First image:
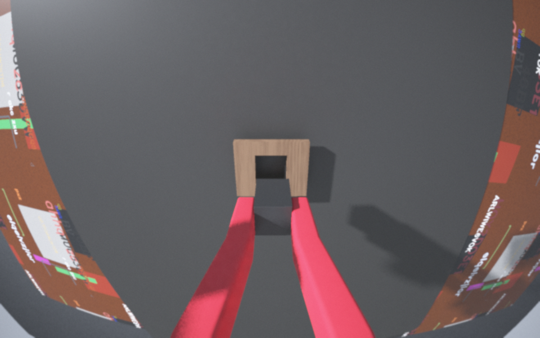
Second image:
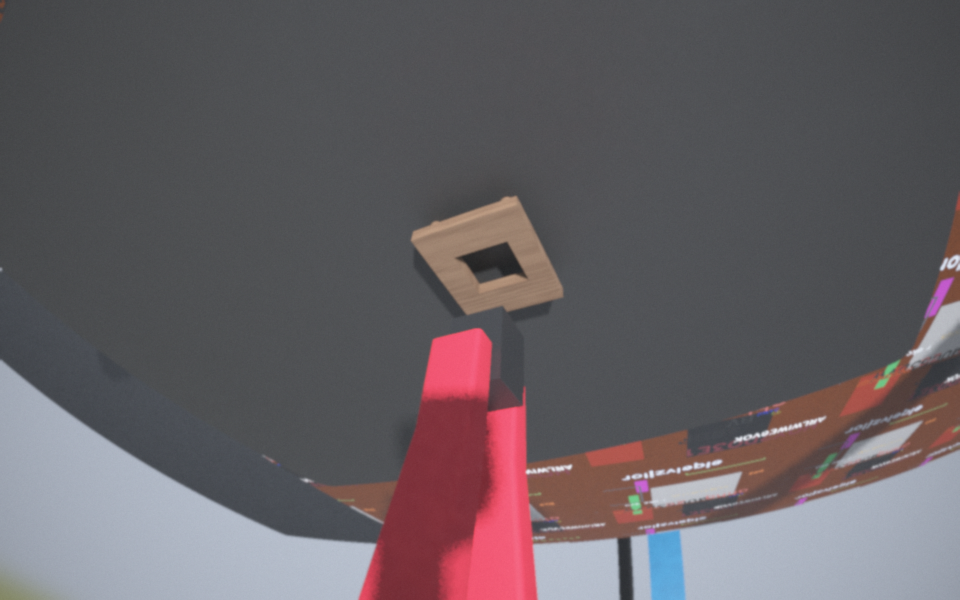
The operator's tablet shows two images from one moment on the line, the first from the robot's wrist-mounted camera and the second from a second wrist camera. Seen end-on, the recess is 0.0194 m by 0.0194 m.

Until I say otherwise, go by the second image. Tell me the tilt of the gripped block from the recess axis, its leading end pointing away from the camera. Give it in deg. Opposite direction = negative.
0
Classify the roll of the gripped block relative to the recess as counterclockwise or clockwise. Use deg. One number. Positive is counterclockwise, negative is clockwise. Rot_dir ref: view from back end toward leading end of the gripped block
0
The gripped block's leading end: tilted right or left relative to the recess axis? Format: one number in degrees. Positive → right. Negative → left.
0
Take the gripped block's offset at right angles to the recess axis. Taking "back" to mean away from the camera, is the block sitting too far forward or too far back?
too far back
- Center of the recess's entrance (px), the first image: (271, 169)
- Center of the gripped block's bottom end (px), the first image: (272, 192)
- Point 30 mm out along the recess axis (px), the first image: (270, 197)
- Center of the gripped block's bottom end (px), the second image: (488, 328)
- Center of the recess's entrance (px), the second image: (492, 268)
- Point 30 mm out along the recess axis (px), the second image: (488, 339)
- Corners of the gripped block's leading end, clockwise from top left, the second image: (452, 318), (502, 305), (523, 337), (476, 348)
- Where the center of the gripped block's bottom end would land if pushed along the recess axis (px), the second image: (492, 271)
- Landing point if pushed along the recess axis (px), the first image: (272, 170)
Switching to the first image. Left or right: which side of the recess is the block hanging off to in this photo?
right
